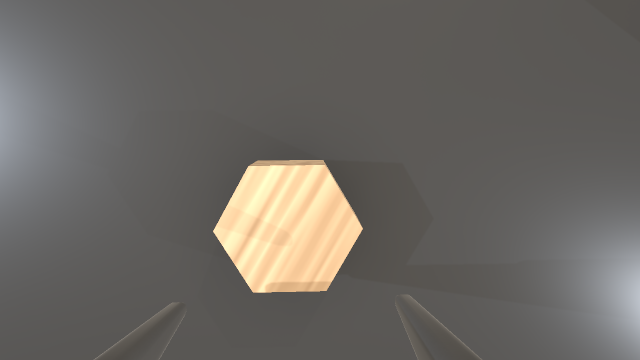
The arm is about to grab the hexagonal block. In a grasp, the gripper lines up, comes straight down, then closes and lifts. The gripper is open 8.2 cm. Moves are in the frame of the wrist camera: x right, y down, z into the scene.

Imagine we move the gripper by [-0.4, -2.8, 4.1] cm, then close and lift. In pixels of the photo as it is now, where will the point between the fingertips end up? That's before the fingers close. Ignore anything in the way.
[290, 222]

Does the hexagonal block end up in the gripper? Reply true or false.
true

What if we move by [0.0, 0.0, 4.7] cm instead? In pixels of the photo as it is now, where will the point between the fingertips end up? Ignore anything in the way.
[297, 275]

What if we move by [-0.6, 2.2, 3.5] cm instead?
[283, 326]

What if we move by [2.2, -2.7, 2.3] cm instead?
[343, 229]

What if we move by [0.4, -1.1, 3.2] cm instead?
[305, 260]

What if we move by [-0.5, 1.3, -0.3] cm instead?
[278, 338]

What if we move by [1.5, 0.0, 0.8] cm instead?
[329, 298]

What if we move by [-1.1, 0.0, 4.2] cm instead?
[276, 277]

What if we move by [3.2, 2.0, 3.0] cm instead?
[363, 326]
